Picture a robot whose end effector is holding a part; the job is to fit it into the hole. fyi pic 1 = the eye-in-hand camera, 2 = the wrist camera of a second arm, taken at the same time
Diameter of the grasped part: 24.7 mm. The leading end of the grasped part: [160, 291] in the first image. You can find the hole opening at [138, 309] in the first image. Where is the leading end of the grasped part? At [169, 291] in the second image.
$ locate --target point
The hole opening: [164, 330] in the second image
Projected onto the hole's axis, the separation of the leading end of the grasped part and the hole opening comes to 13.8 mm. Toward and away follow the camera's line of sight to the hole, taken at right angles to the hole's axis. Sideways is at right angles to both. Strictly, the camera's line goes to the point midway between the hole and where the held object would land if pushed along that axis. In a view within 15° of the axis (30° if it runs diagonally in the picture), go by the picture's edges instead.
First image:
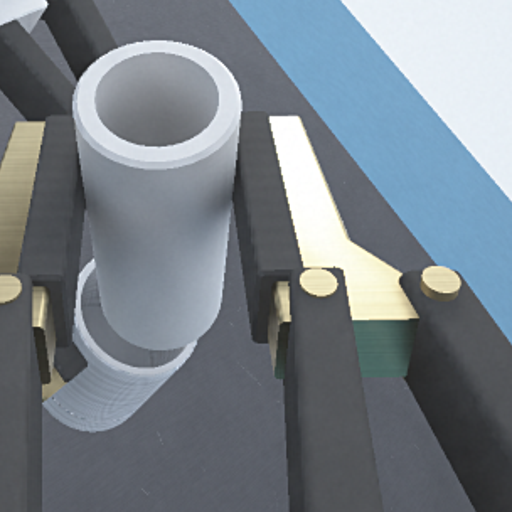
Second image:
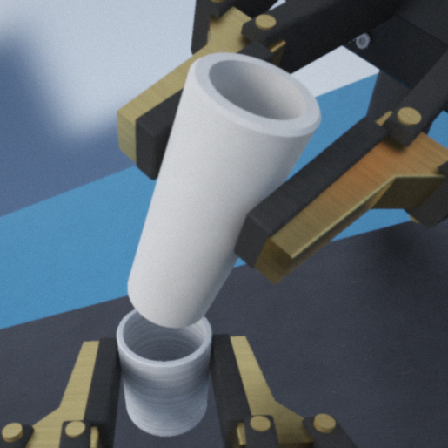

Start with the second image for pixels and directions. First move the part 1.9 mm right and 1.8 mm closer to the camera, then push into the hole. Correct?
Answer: No. That move goes the wrong way. Swing the part's back end 15 degrees left and 16 degrees farther from the camera, pivoting on its tip. Shift the part 1.9 mm left and 1.8 mm closer to the camera. Then guide it straight in.
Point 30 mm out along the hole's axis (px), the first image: [191, 241]
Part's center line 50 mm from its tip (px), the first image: [157, 140]
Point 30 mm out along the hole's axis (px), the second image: [161, 247]
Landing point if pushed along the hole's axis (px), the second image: [169, 326]
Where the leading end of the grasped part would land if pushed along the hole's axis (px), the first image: [137, 320]
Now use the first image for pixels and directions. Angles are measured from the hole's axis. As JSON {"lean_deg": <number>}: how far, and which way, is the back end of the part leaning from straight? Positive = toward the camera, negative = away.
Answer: {"lean_deg": 13}
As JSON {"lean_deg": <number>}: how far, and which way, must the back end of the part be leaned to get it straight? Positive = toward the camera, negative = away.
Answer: {"lean_deg": -13}
